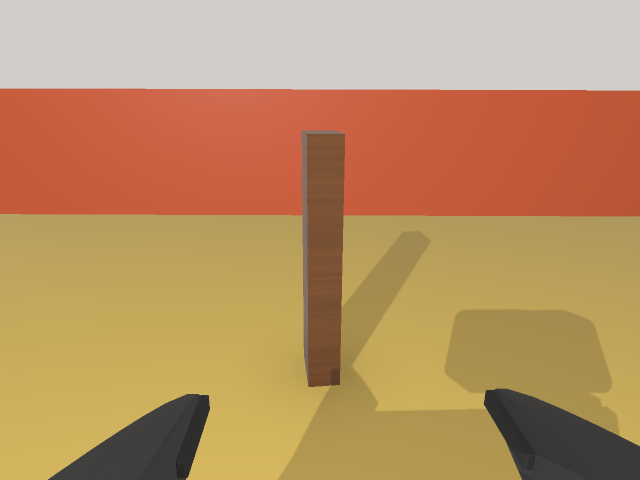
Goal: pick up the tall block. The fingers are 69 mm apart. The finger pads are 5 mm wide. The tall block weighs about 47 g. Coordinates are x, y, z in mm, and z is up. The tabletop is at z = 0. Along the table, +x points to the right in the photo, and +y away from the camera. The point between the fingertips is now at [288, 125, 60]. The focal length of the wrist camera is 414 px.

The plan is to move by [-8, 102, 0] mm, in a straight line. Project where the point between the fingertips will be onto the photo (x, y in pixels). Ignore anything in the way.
[318, 258]

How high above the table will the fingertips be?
60 mm

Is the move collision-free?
Yes
